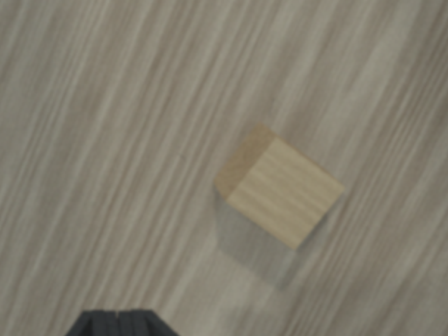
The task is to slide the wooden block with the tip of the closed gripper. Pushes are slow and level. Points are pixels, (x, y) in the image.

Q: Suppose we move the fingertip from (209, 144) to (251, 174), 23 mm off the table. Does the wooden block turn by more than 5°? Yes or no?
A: No
